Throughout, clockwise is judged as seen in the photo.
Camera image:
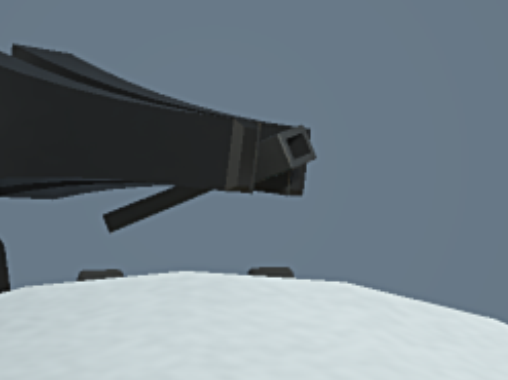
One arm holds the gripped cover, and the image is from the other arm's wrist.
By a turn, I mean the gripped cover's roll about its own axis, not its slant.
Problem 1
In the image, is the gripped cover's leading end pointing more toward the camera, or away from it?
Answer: Toward
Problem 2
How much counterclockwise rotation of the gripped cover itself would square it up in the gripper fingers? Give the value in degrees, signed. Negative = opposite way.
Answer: -18
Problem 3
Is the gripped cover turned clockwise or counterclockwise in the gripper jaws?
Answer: Counterclockwise
